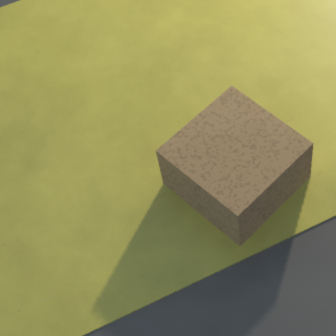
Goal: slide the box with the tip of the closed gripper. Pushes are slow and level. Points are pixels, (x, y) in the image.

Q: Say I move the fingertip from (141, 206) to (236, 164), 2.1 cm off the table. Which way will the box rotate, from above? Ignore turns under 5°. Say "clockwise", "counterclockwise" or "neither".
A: neither
